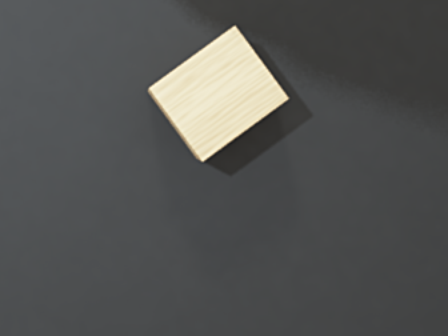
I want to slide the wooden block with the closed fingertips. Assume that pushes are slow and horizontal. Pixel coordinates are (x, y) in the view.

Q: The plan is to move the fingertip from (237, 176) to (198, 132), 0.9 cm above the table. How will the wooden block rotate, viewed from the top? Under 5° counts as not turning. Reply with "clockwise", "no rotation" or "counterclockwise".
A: clockwise
